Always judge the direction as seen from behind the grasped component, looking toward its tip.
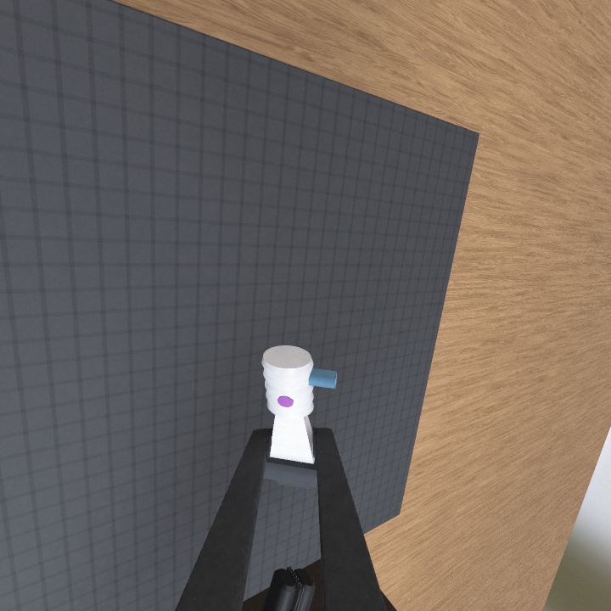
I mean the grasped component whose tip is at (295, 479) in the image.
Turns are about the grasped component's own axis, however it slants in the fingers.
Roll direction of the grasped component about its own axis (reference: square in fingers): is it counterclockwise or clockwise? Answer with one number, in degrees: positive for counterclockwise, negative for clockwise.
-11
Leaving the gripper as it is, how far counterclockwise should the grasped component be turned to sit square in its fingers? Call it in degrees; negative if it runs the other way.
11
